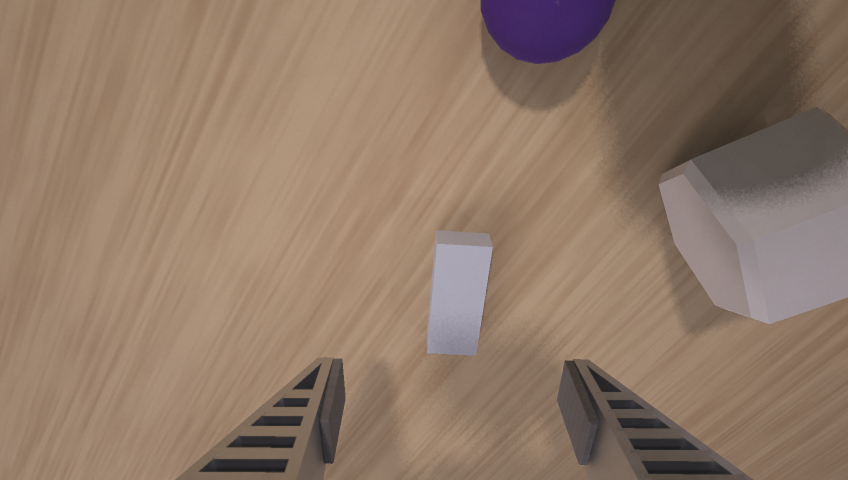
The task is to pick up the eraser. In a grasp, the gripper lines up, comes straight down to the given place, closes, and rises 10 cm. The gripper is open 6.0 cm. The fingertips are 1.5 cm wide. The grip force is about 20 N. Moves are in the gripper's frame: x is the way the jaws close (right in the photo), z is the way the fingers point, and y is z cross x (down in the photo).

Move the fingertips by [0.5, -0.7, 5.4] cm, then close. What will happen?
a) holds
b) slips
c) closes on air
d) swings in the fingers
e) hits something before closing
a
